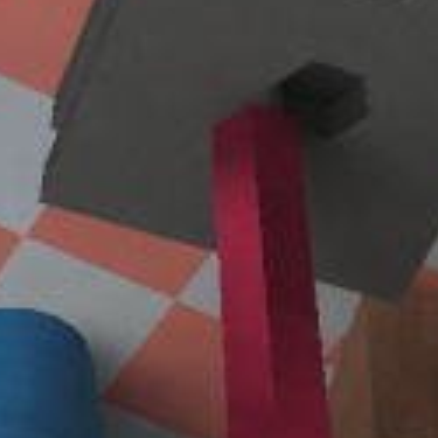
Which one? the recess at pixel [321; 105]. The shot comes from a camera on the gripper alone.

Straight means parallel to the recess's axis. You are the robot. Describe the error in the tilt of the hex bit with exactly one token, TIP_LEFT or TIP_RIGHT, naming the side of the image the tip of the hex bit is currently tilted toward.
TIP_LEFT

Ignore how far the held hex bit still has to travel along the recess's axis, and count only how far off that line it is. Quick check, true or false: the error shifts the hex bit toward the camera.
False

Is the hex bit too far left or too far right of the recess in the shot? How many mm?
Left, 5.1 mm

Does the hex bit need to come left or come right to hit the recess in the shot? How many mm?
Right, 5.1 mm

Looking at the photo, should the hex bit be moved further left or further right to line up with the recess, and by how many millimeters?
Further right, 5.1 mm
